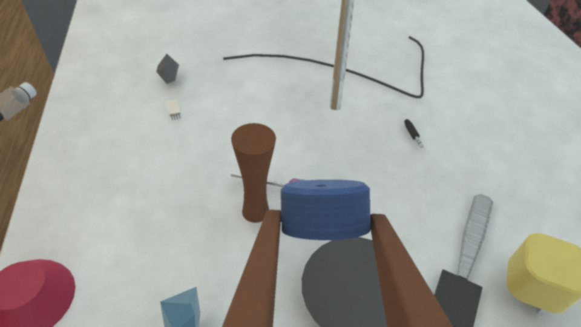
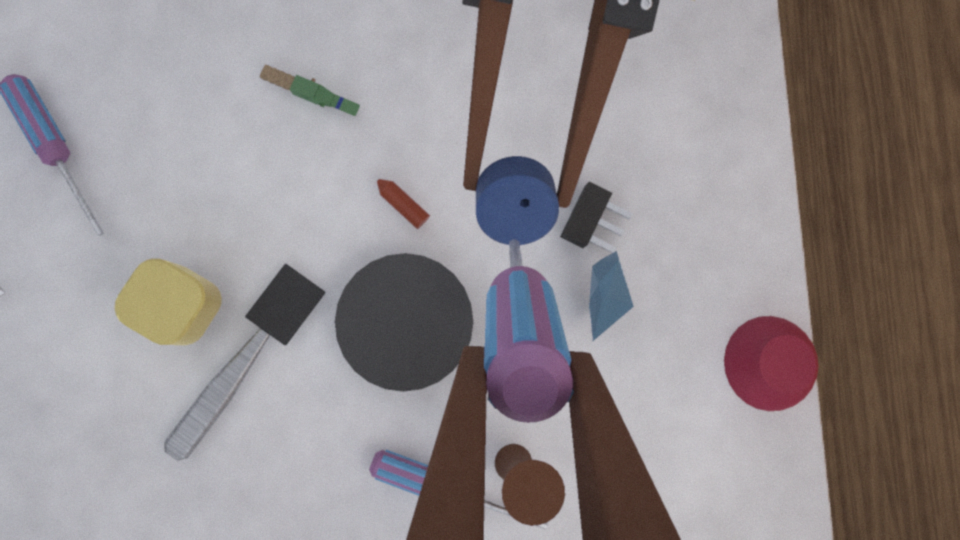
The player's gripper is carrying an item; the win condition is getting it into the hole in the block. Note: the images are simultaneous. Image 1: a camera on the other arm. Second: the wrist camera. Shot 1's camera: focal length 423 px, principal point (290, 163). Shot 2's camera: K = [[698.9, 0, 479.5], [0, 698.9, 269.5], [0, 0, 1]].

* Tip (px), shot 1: (334, 108)
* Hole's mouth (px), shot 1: (320, 185)
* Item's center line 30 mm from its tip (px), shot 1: (346, 13)
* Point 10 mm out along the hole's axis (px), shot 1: (320, 155)
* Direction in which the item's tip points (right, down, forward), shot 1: [-0.07, 0.91, 0.42]
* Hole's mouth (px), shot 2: (525, 203)
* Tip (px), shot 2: (514, 244)
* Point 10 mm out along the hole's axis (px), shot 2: (527, 218)
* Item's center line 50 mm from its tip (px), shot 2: (519, 290)
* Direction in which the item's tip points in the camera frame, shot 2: [0.02, -0.28, 0.96]
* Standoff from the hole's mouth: 25.5 mm
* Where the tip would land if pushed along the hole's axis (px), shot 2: (510, 203)
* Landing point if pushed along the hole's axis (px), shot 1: (336, 184)

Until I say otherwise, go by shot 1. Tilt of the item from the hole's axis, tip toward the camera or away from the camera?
Away

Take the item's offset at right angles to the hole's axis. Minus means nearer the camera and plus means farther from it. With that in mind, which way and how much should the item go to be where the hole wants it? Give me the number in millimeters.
-1.4 mm

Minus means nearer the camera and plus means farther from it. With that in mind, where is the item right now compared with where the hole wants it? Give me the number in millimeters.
+1.4 mm

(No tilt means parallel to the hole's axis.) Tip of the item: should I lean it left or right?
Right.
